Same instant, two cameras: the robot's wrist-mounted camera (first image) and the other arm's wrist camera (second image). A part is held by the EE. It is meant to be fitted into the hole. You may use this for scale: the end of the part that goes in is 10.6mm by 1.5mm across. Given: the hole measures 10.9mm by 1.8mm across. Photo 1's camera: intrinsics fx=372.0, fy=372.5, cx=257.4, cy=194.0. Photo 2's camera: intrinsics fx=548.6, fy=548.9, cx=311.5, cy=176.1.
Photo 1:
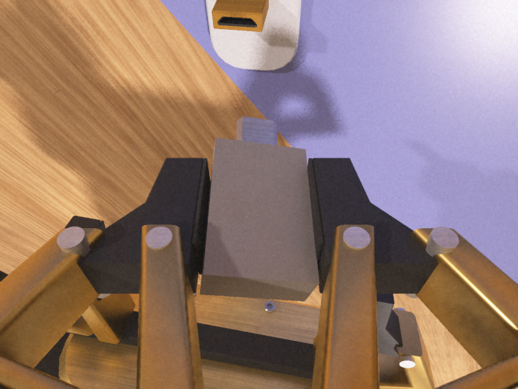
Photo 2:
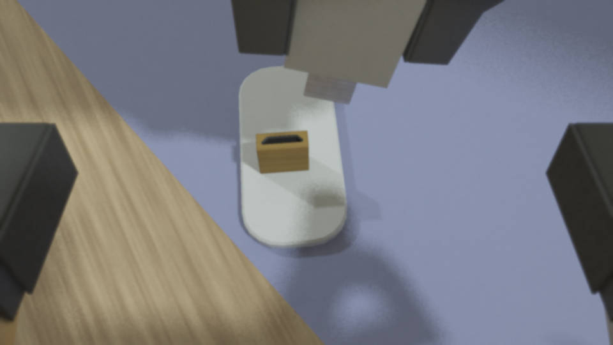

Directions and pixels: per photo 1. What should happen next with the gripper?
Swing the part's rear end 9° to the left, pivoting on its leading end. Turn it 12° anticlockwise, as seen from its rear end. Move the part 13 mm to the left and 6 mm toward the viewer. Then slide it straight in.
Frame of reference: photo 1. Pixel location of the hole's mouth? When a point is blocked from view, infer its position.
[236, 21]
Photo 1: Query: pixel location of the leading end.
[257, 120]
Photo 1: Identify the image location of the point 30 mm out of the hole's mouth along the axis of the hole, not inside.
[213, 86]
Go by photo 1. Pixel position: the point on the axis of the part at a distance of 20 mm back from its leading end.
[257, 181]
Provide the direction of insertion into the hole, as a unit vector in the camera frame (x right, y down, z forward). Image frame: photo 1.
[0.16, -0.79, 0.59]
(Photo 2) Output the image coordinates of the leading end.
[326, 97]
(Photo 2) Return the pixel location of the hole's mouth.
[282, 139]
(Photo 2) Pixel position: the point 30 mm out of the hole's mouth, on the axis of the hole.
[276, 68]
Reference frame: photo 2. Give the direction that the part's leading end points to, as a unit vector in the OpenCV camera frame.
[-0.16, 0.48, 0.86]
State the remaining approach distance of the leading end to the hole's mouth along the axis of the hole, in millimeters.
30 mm
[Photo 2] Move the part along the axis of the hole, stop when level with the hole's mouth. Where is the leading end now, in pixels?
[323, 165]
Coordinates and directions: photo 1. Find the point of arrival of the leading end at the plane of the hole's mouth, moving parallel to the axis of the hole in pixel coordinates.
[273, 54]
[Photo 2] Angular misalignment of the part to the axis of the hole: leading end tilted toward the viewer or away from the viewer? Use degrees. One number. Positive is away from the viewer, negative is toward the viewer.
0
